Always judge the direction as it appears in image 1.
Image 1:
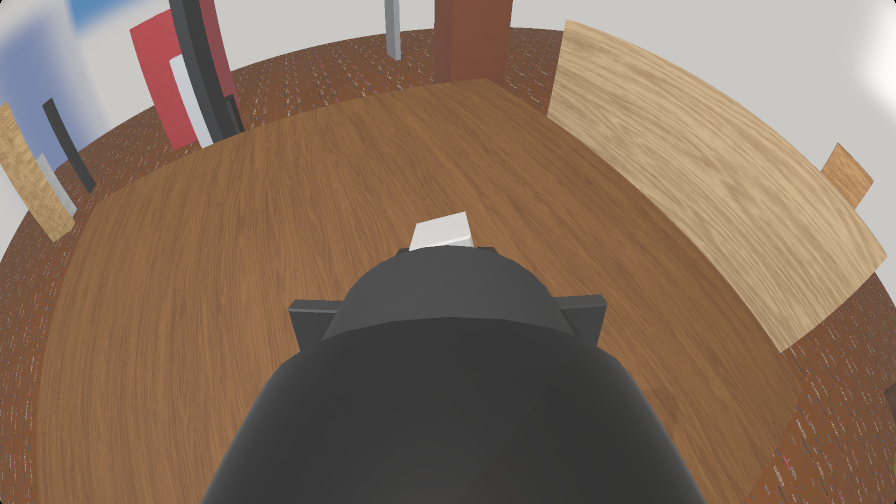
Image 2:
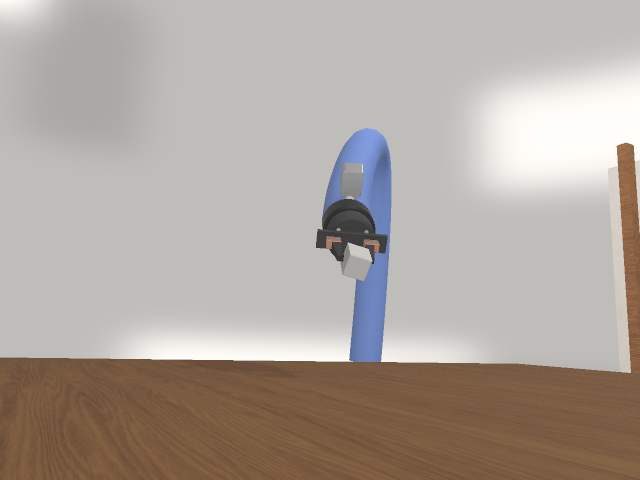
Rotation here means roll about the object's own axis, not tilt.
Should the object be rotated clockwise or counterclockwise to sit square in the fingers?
Clockwise
